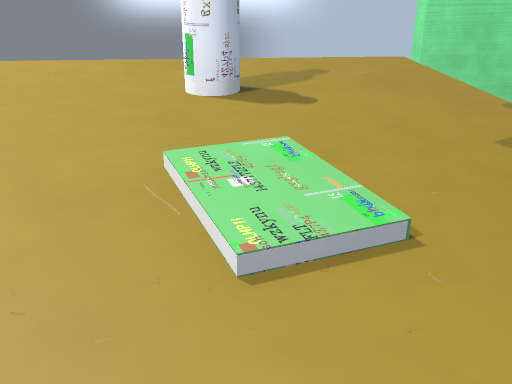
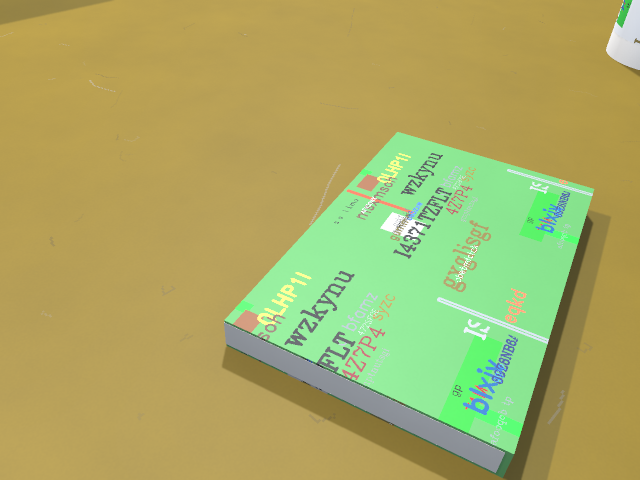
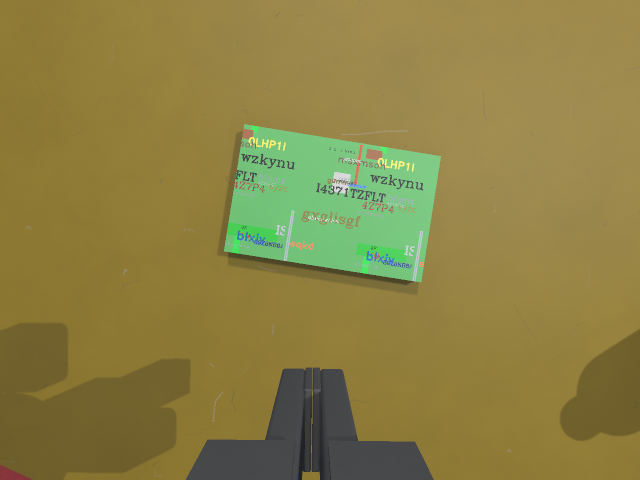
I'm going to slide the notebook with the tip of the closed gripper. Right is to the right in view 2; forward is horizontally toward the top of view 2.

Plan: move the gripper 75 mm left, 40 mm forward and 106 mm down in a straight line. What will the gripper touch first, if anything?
Nothing
